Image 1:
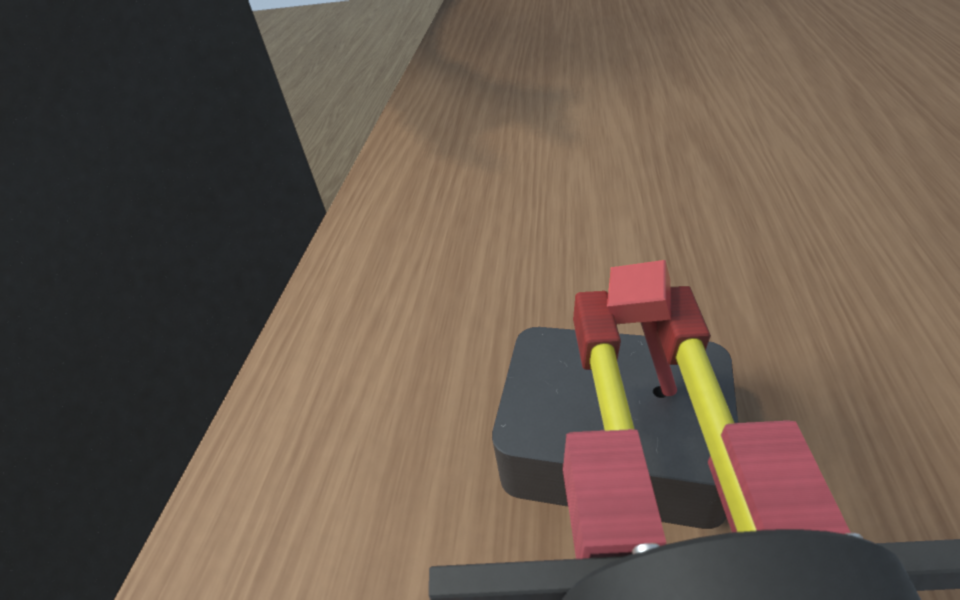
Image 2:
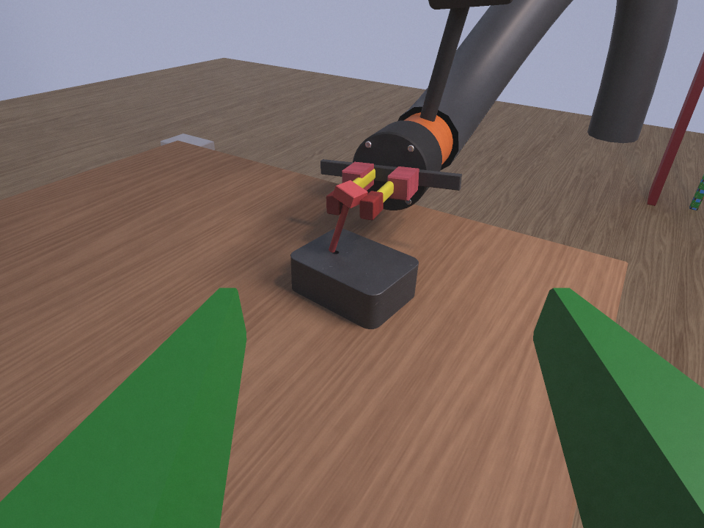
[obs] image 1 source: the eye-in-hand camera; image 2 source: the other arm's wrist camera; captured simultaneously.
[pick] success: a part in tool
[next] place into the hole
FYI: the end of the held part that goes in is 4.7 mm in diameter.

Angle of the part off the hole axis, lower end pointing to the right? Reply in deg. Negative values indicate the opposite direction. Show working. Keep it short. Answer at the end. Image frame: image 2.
Lower end at (331, 250)
50 mm back along its center line: (351, 190)
If it were straight, that would be at (332, 184)
The difference has a component of 18.6 px to the right
At about 1.54 px/mm, that's 18.6 / 1.54 = 12.1 mm
Its top leans asin(12.1 / 50) = 14° that way, so its lower end points to the left
Final answer: -14
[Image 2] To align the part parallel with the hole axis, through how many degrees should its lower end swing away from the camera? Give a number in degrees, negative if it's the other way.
-7
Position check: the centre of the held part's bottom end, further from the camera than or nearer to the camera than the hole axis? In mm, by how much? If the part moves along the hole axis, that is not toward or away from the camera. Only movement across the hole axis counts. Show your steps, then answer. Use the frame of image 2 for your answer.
Image 2: lower end at (331, 250), hole at (335, 252)
Image 1: lower end at (669, 390), hole at (660, 392)
Let g be the gap along the axis, d the offset away from image 2's camera, and s the offset to the right in image 2
s ≈ -2.6 mm
In image 2 it looks 1.4 mm out along the axis: 0.86 g + 0.52 d = 1.4
In image 1 it looks 1.1 mm out along the axis: 0.62 g - 0.56 d - 0.55 s = 1.1
Solving: g = 0.8 mm, d = 1.4 mm
Final answer: Further, 1.4 mm
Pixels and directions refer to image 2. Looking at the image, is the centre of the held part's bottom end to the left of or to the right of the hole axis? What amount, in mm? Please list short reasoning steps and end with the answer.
Lower end at (331, 250), hole at (335, 252)
Gap along the axis ≈ 0.8 mm
Pushed straight in, it lands at (331, 251)
Its miss has a component of 3.7 px to the left
Scale that way ≈ 1.42 px/mm
Offset = 3.7 / 1.42 = 2.6 mm
Final answer: Left, 2.6 mm
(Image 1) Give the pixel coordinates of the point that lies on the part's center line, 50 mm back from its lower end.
(637, 286)
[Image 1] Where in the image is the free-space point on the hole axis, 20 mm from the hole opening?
(665, 352)
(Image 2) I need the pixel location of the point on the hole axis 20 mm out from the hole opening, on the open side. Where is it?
(335, 227)
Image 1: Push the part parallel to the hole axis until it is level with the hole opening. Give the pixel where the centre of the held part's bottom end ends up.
(669, 391)
